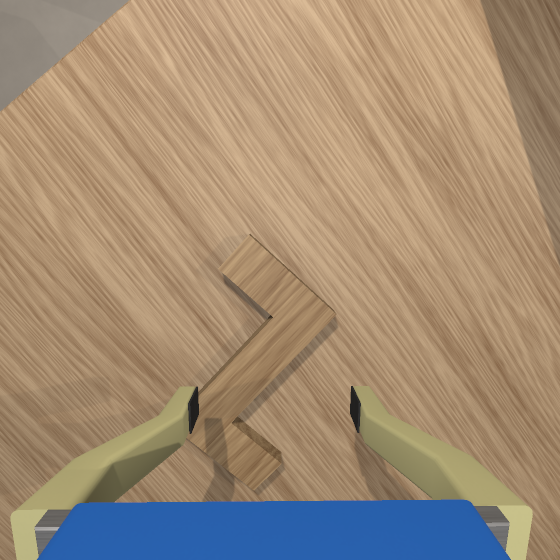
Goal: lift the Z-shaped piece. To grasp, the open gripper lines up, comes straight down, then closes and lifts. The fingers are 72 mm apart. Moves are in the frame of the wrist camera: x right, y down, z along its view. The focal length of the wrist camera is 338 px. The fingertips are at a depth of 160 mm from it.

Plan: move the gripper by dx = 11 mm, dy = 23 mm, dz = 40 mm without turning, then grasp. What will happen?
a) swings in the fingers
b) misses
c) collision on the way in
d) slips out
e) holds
c
